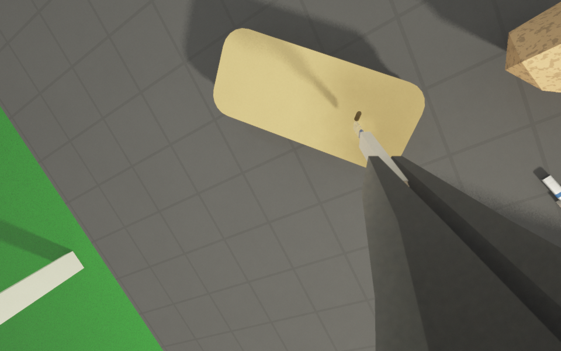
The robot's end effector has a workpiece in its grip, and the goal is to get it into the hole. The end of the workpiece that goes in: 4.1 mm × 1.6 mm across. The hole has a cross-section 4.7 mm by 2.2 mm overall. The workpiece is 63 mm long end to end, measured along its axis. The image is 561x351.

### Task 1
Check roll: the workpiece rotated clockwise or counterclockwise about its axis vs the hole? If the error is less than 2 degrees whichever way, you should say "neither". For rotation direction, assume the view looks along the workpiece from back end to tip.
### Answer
counterclockwise
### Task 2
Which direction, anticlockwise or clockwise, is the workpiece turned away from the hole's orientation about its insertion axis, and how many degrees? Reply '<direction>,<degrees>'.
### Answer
anticlockwise,21
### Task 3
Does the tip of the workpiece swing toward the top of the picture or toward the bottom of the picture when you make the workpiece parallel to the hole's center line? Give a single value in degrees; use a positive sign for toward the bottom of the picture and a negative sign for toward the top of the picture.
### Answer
14
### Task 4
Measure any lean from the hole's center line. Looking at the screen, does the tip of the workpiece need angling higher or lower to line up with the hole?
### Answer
Lower
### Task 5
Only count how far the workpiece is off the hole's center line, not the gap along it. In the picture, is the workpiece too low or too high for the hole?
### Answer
It's too low in the picture.
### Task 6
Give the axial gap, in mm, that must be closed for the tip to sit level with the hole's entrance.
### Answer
Can't tell exactly from nearly end-on: about 0 to 12 mm. A side view would help.
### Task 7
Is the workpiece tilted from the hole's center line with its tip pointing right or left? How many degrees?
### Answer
left, 13 degrees
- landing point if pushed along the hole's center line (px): (354, 123)
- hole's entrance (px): (357, 116)
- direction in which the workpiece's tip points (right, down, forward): [0.00, -0.52, 0.85]
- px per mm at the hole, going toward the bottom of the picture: 2.3
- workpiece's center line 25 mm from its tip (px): (372, 151)
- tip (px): (355, 125)
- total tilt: 19 degrees
